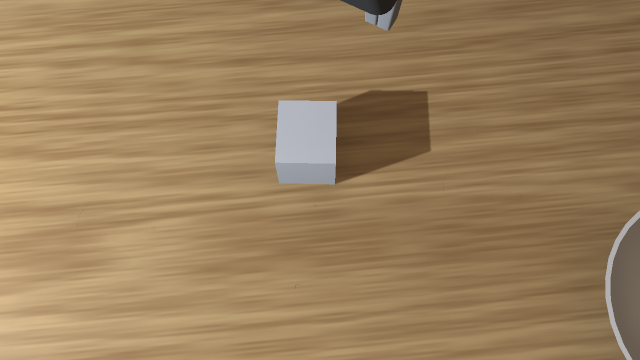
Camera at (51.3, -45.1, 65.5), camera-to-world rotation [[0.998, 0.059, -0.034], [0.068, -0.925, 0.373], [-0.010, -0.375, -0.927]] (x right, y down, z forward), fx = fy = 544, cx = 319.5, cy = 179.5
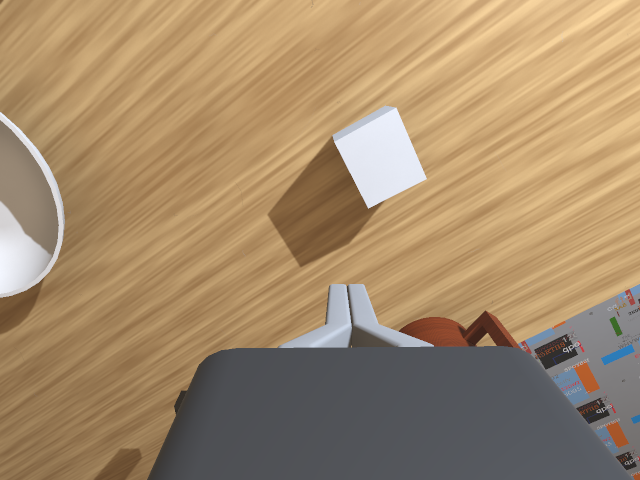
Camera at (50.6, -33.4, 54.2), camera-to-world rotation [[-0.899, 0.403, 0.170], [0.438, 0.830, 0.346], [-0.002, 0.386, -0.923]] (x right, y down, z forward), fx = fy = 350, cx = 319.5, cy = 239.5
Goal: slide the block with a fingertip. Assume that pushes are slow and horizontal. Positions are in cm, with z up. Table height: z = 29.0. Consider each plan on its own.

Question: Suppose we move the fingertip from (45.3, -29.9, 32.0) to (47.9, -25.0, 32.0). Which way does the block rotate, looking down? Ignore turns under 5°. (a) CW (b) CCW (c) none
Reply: a

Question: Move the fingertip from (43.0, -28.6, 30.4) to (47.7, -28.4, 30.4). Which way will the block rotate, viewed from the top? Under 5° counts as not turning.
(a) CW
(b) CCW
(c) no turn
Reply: c
